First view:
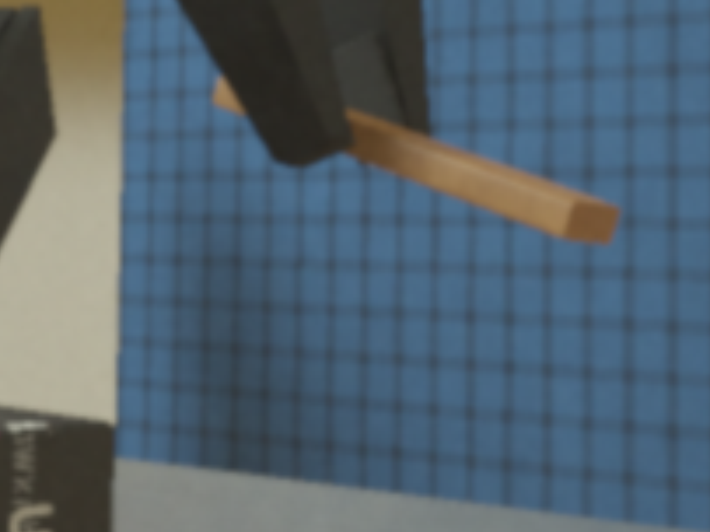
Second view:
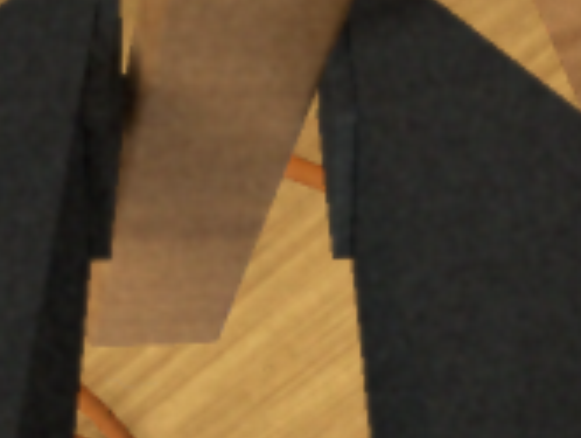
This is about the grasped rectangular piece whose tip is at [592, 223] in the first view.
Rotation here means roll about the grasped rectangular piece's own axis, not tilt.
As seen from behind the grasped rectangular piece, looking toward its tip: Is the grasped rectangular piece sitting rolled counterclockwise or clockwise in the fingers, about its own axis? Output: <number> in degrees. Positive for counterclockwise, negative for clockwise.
5
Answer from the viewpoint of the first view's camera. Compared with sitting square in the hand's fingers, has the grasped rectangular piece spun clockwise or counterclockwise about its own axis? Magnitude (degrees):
5 degrees clockwise
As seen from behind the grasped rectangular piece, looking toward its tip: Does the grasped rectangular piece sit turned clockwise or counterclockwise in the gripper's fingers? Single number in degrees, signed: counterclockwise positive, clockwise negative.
5
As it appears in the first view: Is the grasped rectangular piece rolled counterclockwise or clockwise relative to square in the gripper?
clockwise
